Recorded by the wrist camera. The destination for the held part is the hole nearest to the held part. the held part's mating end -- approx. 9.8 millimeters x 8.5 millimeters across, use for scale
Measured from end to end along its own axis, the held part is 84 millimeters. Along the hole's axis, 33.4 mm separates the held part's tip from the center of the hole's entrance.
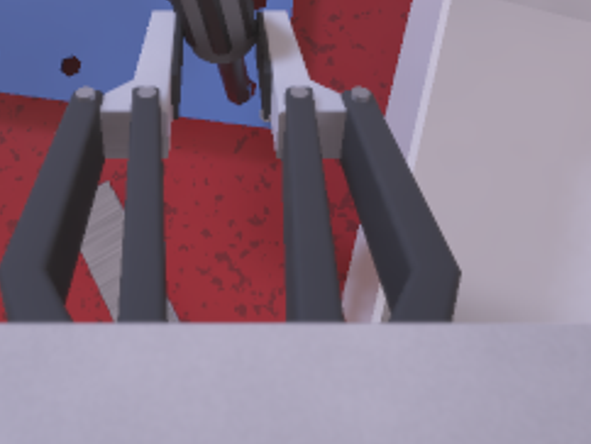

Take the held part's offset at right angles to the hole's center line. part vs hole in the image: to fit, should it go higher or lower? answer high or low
high

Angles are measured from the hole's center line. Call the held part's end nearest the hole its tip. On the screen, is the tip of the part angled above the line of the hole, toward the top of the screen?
No

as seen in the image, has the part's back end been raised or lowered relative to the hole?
it's been raised.

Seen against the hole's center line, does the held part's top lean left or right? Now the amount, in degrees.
5 degrees left
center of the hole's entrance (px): (245, 88)
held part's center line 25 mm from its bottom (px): (230, 60)
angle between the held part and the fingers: 64 degrees
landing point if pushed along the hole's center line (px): (242, 108)
